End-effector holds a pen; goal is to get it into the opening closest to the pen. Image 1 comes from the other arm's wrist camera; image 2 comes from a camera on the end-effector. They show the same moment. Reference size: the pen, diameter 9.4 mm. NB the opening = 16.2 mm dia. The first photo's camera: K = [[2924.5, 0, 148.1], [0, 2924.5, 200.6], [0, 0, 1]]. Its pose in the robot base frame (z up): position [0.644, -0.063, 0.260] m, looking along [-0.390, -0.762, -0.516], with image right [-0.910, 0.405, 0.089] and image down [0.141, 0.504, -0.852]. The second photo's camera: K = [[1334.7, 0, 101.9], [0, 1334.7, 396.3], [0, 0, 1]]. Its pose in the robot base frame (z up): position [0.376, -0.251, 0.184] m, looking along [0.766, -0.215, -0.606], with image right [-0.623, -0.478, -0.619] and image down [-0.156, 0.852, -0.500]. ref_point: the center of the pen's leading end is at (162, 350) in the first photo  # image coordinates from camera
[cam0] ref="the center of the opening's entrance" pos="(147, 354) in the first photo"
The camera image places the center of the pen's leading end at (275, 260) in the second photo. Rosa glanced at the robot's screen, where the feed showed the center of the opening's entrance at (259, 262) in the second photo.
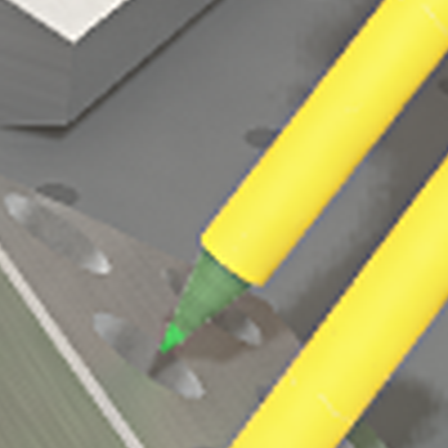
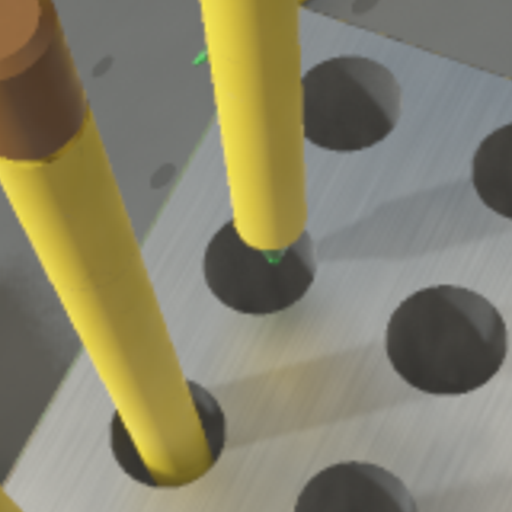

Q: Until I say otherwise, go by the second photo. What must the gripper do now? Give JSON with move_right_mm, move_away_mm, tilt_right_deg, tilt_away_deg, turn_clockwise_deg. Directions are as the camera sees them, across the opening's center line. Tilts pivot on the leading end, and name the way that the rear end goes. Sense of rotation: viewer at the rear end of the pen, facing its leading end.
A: {"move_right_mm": -2.1, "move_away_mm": 0.6, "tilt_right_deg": -1, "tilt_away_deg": 1, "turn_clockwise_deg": 0}
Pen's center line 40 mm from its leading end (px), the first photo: (367, 88)
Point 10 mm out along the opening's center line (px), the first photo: (195, 288)
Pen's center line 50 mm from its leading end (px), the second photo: (256, 68)
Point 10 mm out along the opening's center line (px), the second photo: (254, 230)
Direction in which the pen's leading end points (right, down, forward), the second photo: [0.16, 0.31, 0.94]
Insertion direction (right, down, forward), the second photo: [0.18, 0.33, 0.93]
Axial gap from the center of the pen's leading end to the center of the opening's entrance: 1.1 mm
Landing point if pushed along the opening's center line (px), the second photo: (275, 264)
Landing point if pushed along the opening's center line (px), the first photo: (157, 357)
